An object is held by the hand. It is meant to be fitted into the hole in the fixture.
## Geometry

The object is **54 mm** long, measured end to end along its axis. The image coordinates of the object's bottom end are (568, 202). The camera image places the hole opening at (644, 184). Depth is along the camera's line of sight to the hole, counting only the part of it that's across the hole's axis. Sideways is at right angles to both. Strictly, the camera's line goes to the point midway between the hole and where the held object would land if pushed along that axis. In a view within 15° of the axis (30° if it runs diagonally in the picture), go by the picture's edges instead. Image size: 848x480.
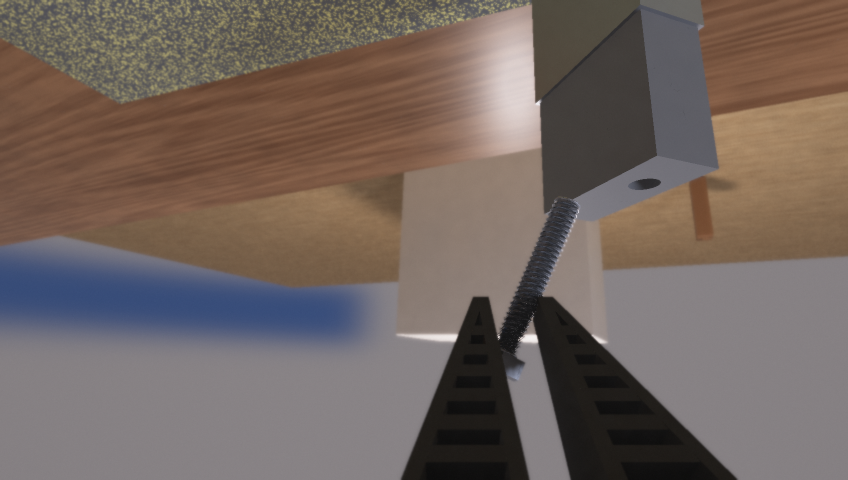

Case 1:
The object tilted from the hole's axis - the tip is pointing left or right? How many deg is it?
23° right

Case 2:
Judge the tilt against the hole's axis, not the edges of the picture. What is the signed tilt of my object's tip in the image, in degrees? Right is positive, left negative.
23°

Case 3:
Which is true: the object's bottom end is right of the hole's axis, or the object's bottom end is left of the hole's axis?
Left

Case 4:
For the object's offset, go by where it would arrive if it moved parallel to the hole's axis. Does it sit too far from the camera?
No.

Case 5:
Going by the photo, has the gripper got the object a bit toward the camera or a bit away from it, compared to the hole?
A bit toward the camera, 17.1 mm.

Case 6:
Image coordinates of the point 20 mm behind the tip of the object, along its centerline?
(542, 262)

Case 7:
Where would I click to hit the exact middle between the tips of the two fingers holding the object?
(511, 308)

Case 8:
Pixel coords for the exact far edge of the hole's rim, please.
(643, 189)

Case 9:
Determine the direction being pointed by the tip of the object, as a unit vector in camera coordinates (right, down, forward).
[0.43, -0.88, 0.18]

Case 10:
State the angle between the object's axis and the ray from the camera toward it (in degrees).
69

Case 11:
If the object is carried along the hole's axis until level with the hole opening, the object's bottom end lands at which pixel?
(566, 172)
